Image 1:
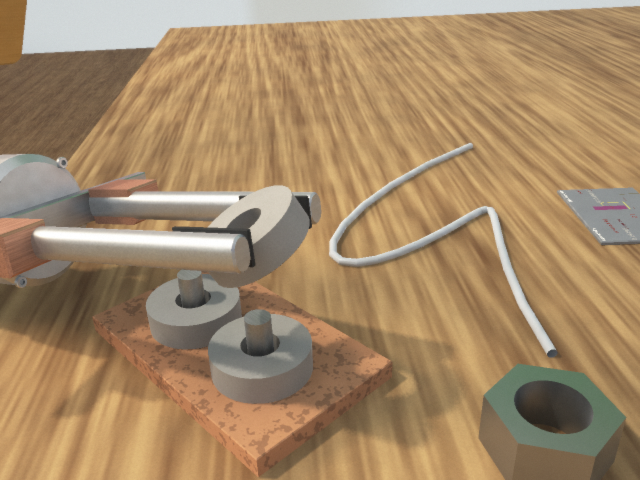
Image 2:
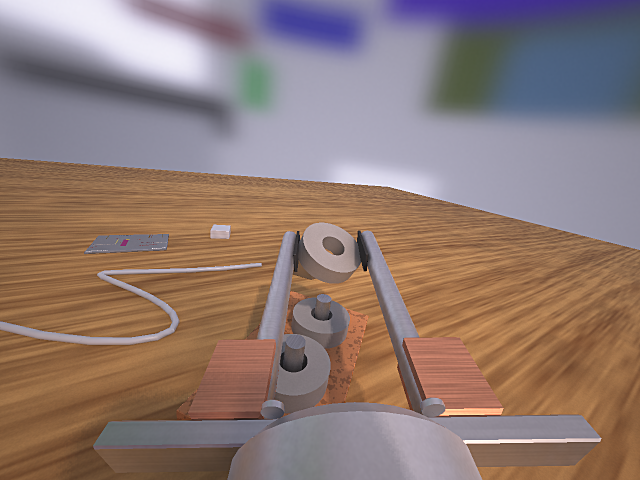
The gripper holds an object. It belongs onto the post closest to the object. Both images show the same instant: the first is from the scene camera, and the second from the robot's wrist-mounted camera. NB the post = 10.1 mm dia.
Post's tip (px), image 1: (257, 317)
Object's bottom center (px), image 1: (261, 247)
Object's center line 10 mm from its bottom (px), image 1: (246, 226)
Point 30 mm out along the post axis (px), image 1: (250, 246)
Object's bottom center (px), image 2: (325, 257)
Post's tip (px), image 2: (324, 298)
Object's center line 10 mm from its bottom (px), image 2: (332, 247)
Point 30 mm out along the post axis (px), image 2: (330, 257)
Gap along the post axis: 29 mm
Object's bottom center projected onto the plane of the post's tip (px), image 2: (319, 295)
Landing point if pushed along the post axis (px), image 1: (267, 314)
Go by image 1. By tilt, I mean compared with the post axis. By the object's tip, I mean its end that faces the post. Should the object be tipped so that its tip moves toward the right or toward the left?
Its tip should move toward the left.
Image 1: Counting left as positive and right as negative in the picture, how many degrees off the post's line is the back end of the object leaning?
29°
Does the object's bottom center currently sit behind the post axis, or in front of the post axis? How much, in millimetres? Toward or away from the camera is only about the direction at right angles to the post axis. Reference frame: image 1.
Behind, 1 mm
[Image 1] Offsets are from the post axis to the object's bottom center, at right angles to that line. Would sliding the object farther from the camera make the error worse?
Yes
